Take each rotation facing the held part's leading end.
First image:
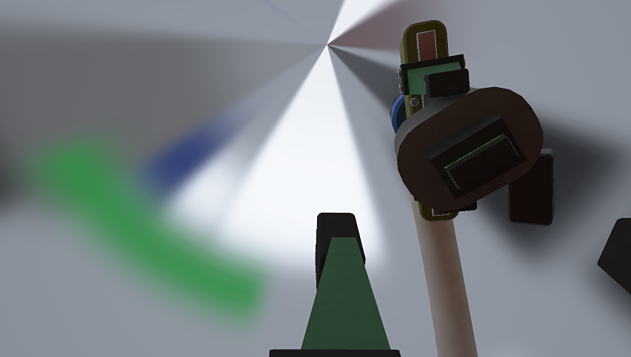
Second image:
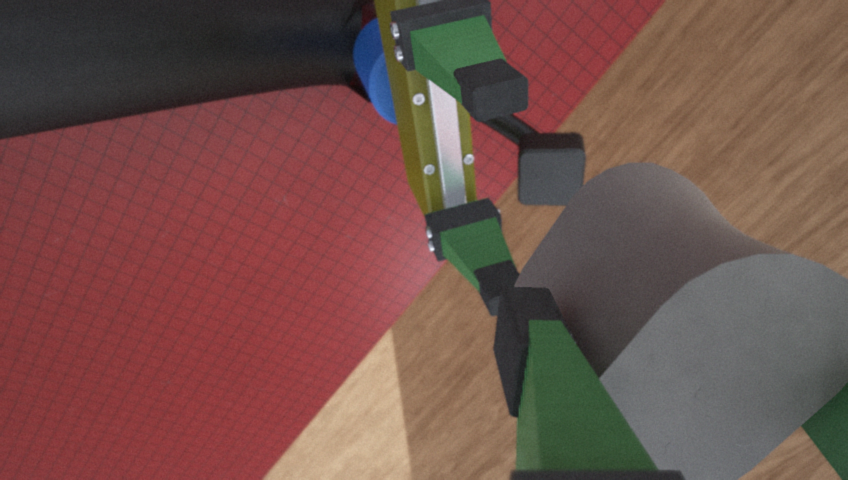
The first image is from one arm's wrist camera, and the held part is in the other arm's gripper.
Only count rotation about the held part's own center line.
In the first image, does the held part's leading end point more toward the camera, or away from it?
toward
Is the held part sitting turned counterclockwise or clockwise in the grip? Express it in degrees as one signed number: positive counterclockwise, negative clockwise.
26
